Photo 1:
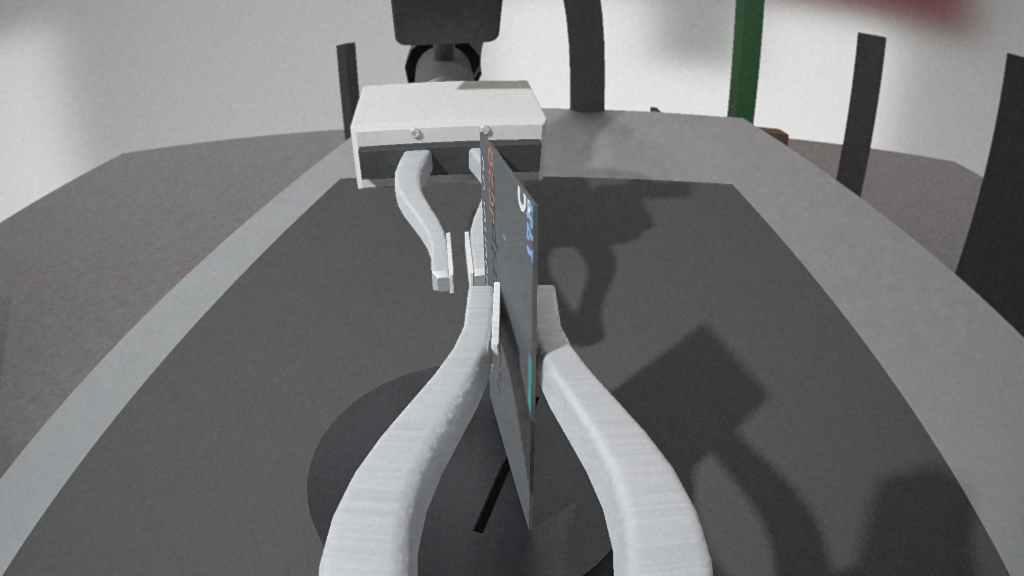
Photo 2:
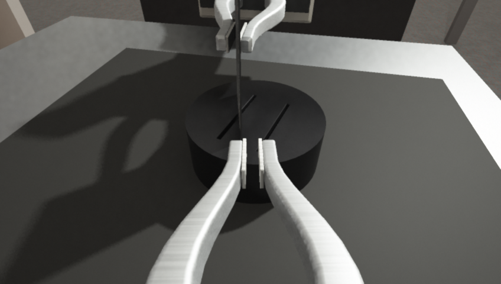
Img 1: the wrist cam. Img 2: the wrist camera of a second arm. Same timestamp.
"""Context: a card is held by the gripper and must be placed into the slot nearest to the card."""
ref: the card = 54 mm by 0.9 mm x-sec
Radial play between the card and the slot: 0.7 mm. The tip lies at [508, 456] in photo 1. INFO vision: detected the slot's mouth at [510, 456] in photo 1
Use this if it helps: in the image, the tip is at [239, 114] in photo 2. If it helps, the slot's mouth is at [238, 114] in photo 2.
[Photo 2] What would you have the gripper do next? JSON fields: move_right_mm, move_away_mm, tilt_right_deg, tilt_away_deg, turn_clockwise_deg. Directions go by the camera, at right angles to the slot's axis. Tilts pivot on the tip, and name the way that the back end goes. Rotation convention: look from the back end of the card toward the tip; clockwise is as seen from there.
{"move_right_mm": -0.4, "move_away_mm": 0.2, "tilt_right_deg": 0, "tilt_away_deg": 0, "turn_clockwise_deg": 29}

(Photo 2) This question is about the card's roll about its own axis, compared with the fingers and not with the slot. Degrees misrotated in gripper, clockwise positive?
-12°
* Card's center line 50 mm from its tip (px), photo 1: [505, 309]
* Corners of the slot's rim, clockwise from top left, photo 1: [531, 396], [538, 397], [482, 531], [474, 529]
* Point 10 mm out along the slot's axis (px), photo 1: [509, 432]
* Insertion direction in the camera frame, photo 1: [0.01, 0.87, 0.49]
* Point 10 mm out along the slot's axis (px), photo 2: [238, 102]
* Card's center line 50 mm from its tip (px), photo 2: [237, 42]
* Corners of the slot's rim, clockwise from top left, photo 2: [253, 95], [256, 95], [220, 139], [217, 138]
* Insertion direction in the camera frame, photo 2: [-0.01, 0.75, 0.66]
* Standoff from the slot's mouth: 0.01 cm
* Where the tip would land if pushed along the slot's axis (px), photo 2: [239, 115]
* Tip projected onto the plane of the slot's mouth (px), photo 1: [508, 456]

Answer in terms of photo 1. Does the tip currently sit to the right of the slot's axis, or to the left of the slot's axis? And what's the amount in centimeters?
Left, 0.05 cm
